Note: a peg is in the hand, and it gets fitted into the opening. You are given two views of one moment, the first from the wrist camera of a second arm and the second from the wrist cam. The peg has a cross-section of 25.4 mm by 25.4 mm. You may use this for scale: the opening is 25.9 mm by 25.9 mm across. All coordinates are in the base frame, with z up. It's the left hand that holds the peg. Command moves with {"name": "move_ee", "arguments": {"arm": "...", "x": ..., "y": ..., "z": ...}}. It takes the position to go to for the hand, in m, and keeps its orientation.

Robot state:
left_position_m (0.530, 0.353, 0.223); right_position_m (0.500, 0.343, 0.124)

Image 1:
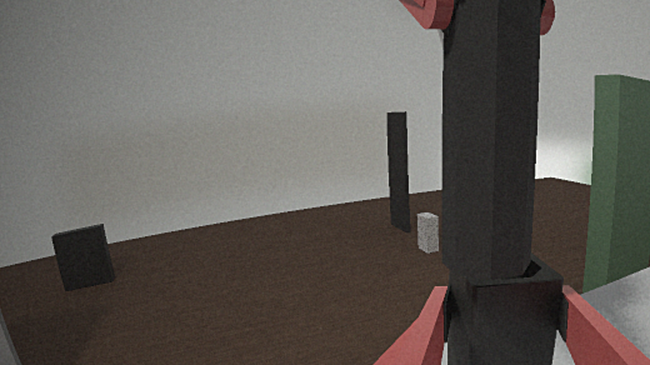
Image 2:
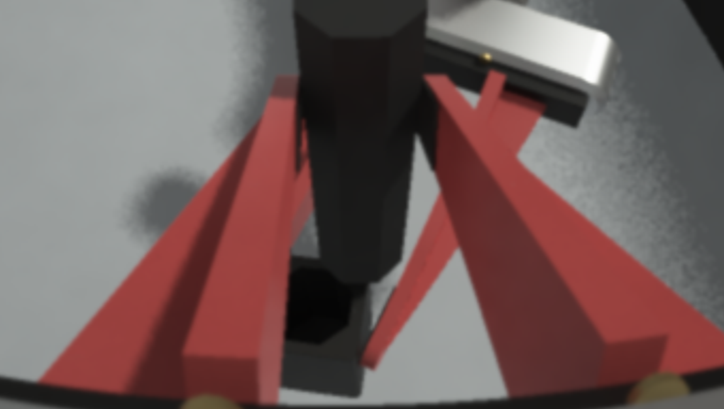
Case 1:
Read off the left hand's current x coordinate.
0.530 m

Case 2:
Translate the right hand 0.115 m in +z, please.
{"name": "move_ee", "arguments": {"arm": "right", "x": 0.500, "y": 0.343, "z": 0.239}}
